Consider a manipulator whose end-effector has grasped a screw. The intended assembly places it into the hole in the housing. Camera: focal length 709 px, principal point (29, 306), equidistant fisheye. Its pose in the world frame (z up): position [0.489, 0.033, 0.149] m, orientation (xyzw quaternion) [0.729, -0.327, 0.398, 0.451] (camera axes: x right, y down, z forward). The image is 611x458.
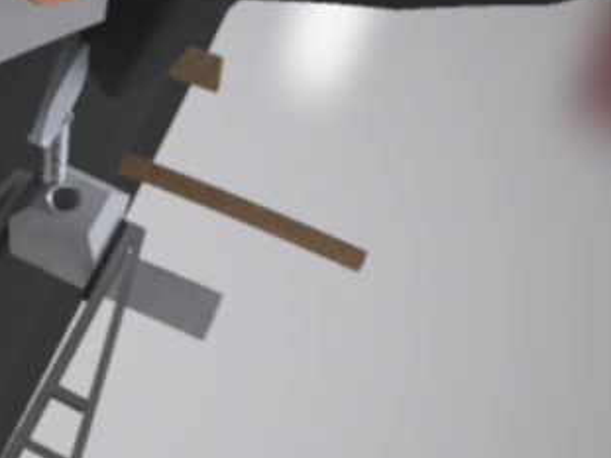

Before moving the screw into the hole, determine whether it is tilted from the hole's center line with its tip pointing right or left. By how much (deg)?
0°

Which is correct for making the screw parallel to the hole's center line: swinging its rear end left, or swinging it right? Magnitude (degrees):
0°

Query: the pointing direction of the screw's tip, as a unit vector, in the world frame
[0.00, -0.99, -0.14]

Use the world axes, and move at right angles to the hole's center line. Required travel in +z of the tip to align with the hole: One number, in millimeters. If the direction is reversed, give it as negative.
3

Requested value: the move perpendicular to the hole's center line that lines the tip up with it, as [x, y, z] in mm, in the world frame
[-2.4, -0.5, 3.3]

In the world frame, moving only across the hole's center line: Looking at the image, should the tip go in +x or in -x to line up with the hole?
-x

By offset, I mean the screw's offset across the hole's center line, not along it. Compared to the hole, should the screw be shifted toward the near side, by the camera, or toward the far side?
Toward the near side, 4 mm.

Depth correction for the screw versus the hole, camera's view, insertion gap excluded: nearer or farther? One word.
nearer

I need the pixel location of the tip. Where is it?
(53, 175)

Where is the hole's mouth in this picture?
(65, 197)

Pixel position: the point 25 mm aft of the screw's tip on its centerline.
(59, 78)

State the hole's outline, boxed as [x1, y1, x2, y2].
[50, 185, 79, 210]

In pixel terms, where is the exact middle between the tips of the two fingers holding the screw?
(57, 97)

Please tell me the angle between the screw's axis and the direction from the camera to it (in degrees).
29°

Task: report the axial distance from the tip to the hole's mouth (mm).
0 mm

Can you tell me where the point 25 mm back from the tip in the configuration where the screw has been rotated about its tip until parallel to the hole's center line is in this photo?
(59, 78)

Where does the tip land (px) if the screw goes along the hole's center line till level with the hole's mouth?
(53, 176)
